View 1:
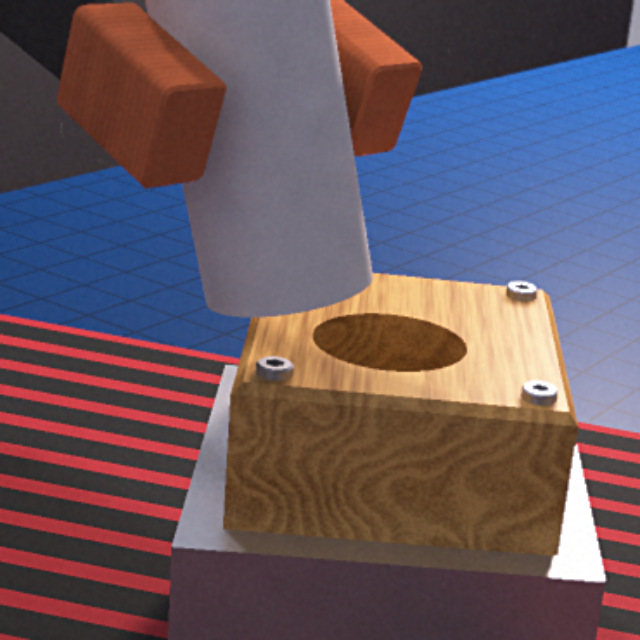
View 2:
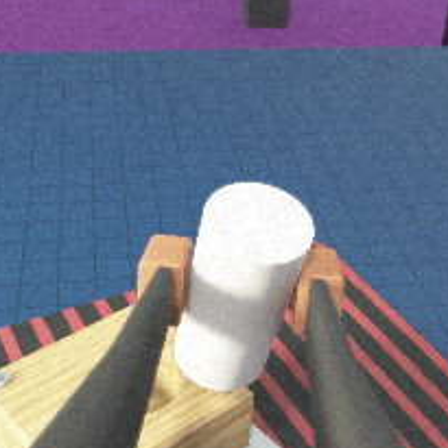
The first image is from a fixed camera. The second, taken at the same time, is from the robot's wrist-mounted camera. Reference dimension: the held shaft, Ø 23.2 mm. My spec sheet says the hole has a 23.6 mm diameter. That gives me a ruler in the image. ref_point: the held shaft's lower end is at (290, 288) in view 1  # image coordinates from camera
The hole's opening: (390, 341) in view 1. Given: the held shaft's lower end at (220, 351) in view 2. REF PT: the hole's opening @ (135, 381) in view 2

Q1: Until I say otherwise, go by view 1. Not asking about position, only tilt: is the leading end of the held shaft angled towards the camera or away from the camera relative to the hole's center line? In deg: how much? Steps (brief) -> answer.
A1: If it were straight, the held shaft would be seen about 70° from end-on
It's seen about 73° from end-on
Its rear end leans 73 - 70 = 3° away from the camera, so its leading end points towards the camera
Final answer: Towards, 3°
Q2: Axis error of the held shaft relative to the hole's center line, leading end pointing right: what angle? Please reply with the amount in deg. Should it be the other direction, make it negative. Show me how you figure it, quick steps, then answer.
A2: Leading end at (290, 288)
30 mm back along its center line: (251, 71)
If it were straight, that would be at (305, 73)
The difference has a component of 54.3 px left
At about 7.75 px/mm, that's 54.3 / 7.75 = 7.0 mm
Its rear end leans asin(7.0 / 30) = 13° that way, so its leading end points right
Final answer: 13
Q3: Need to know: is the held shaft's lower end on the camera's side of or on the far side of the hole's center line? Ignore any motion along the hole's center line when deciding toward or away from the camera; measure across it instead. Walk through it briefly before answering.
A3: View 1: leading end at (290, 288), hole at (390, 341)
View 2: leading end at (220, 351), hole at (135, 381)
Let g be the gap along the axis, d the offset away from view 1's camera, and s the offset to the right in view 1
s ≈ -15.0 mm
In view 1 it looks 5.9 mm out along the axis: 0.93 g + 0.36 d + 0.01 s = 5.9
In view 2 it looks 21.3 mm across the axis (right is positive): -0.82 d - 0.58 s = 21.3
Solving: g = 12.5 mm, d = -15.4 mm
Final answer: Camera's side
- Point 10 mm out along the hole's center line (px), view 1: (396, 279)
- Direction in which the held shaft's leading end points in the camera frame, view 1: [0.11, 0.91, 0.40]
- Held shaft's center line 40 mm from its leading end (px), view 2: (251, 245)
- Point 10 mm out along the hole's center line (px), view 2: (134, 353)
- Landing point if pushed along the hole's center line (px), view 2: (218, 386)
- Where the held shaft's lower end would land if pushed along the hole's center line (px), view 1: (284, 371)
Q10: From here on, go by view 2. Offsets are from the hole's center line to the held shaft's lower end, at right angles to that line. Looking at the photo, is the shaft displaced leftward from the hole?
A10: No
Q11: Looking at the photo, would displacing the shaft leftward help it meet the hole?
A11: Yes
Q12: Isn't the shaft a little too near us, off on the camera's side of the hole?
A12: Yes
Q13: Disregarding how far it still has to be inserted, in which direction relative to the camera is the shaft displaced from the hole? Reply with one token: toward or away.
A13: toward
